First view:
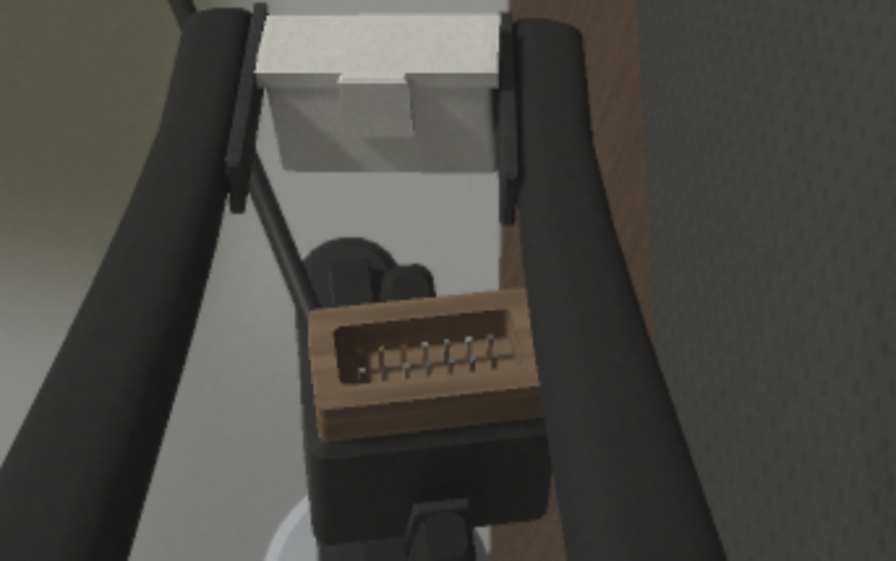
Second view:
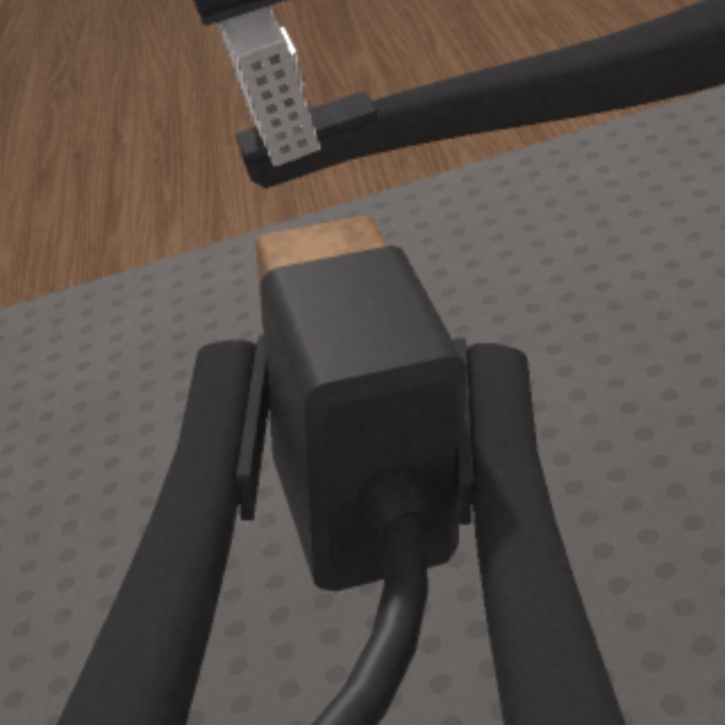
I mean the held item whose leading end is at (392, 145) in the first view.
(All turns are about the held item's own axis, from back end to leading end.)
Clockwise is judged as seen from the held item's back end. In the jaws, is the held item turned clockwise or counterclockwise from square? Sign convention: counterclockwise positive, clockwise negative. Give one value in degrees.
-3
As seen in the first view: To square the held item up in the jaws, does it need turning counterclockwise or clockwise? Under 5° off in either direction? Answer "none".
none
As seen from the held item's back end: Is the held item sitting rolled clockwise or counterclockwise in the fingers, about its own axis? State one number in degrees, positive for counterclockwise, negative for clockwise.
-3
